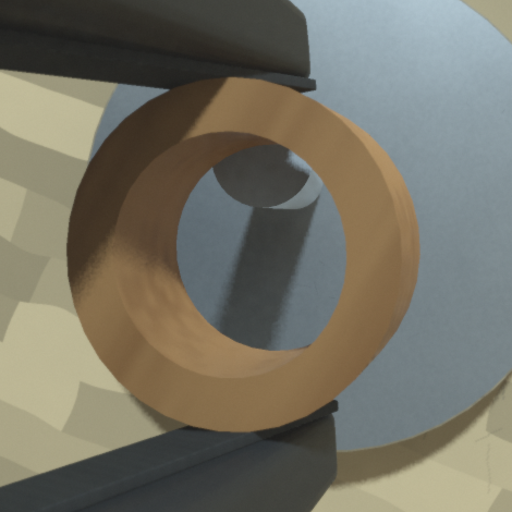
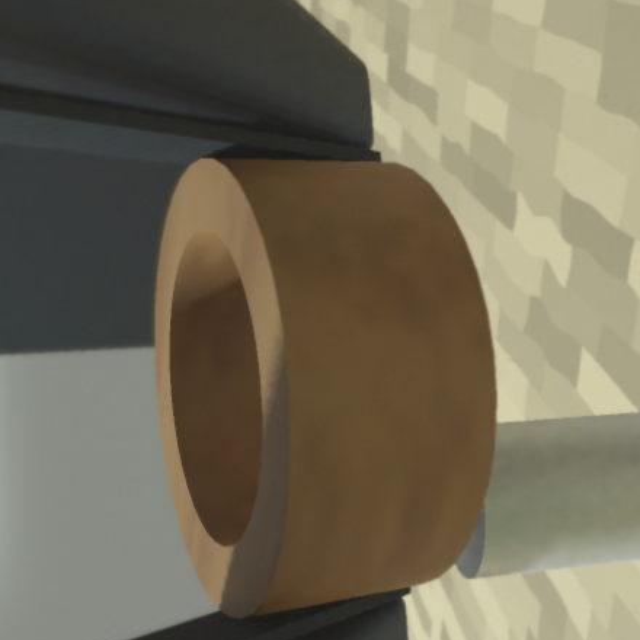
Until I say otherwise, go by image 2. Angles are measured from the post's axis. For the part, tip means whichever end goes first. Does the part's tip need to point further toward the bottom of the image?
Yes
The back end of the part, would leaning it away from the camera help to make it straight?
Yes
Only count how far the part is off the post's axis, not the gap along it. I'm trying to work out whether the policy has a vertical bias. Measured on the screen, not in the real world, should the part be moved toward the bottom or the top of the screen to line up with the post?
Bottom
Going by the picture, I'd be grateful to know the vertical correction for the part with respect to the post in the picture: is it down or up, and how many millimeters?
Down, 9.0 mm
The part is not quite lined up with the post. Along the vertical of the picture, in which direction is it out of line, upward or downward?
Upward
